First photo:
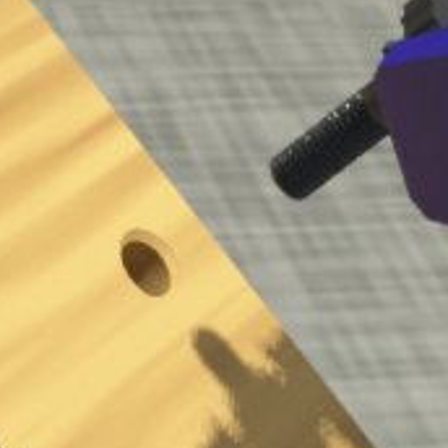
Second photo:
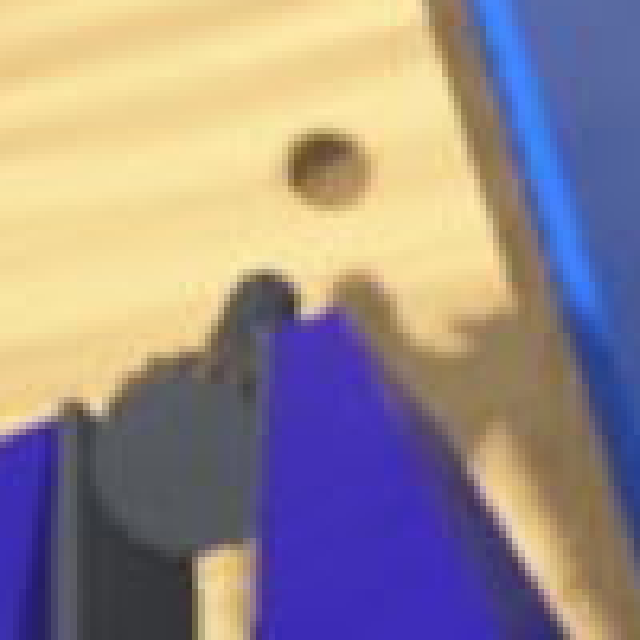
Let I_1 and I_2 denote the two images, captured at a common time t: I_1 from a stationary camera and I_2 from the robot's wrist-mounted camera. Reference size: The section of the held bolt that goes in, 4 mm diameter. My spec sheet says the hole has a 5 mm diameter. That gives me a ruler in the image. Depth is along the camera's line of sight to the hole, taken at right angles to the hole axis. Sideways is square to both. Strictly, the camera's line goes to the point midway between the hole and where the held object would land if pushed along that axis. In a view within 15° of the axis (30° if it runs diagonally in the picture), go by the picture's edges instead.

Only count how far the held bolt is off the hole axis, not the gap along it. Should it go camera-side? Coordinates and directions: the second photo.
Yes.
